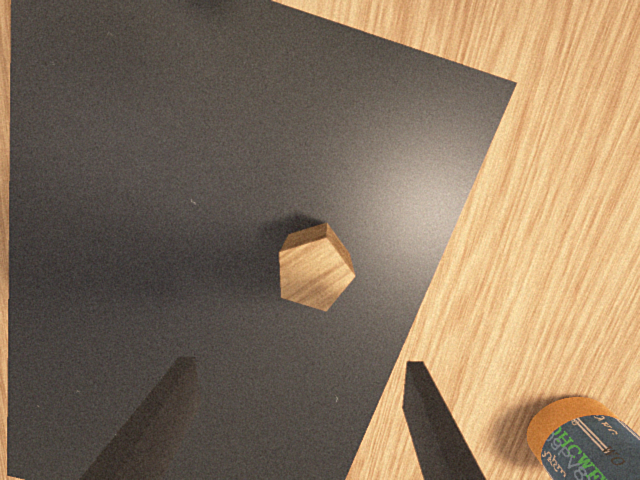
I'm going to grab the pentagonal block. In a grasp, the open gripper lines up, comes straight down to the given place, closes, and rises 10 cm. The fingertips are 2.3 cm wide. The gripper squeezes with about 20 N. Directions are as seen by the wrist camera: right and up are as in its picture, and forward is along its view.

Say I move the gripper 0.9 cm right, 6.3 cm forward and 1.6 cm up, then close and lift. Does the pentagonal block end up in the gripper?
No
